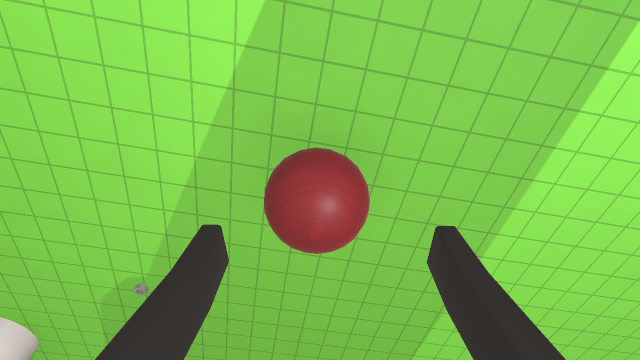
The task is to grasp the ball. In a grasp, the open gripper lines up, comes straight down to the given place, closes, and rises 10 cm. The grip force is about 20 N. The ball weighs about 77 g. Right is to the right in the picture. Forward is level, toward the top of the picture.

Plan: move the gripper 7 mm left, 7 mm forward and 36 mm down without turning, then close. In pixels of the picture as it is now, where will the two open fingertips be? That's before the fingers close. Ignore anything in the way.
(229, 190) and (400, 191)

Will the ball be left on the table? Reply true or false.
false

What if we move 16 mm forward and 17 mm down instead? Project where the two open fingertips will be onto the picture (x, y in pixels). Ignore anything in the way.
(230, 197) and (425, 197)

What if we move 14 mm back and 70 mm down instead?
(258, 190) and (394, 190)
